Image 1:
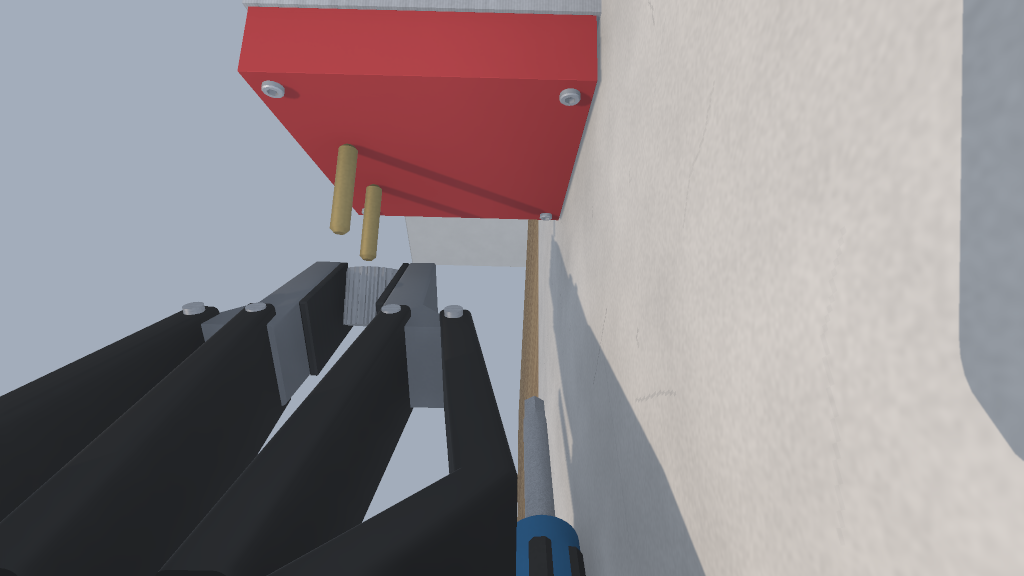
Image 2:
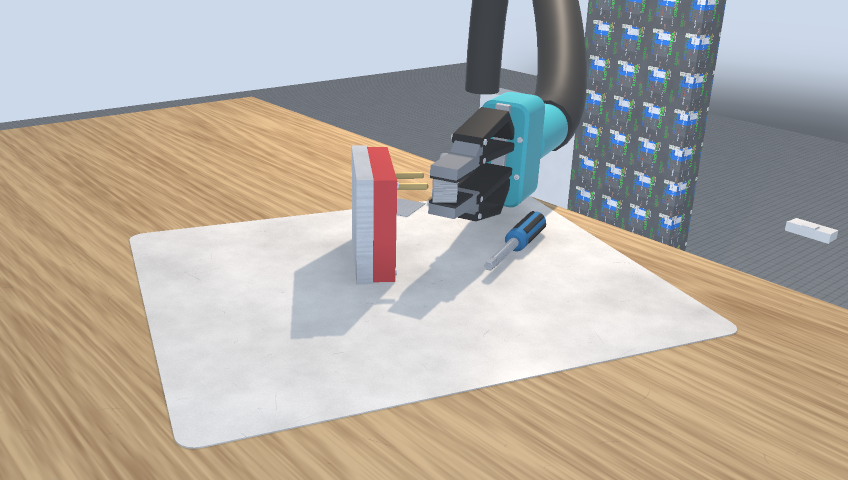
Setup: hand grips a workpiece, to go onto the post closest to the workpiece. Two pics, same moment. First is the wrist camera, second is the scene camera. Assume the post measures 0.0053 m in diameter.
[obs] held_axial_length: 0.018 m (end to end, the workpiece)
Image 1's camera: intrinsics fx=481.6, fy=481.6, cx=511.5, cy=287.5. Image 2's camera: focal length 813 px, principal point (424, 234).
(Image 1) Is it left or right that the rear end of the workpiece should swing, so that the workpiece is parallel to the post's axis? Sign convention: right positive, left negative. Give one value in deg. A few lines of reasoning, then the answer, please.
Leading end at (376, 271)
10 mm back along its center line: (374, 300)
If it were straight, that would be at (373, 300)
The difference has a component of 0.8 px right
At about 3.16 px/mm, that's 0.8 / 3.16 = 0.3 mm
Its rear end leans asin(0.3 / 10) = 2° that way, so its leading end points left
Answer: -2

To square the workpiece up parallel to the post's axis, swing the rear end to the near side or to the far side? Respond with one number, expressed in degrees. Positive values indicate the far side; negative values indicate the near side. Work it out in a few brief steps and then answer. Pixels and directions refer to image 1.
Leading end at (376, 271)
10 mm back along its center line: (374, 300)
If it were straight, that would be at (373, 300)
The difference has a component of 0.4 px to the far side
At about 0.53 px/mm, that's 0.4 / 0.53 = 0.8 mm
Its rear end leans asin(0.8 / 10) = 5° that way, so its leading end points to the near side
Answer: -5

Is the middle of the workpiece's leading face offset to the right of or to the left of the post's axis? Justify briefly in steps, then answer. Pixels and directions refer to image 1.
Leading end at (376, 271), post at (367, 259)
Gap along the axis ≈ 3.8 mm
Pushed straight on, it lands at (377, 259)
Its miss has a component of 9.8 px right
Scale that way ≈ 3.11 px/mm
Offset = 9.8 / 3.11 = 3.2 mm
Answer: right
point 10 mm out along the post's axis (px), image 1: (364, 289)
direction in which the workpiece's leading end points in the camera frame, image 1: [0.03, -0.99, 0.13]
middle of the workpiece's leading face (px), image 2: (432, 190)
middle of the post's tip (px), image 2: (428, 186)
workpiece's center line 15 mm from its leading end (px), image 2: (452, 190)
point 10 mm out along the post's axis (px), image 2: (441, 186)
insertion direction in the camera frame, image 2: [-0.99, 0.02, -0.12]
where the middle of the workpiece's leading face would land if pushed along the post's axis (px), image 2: (427, 190)
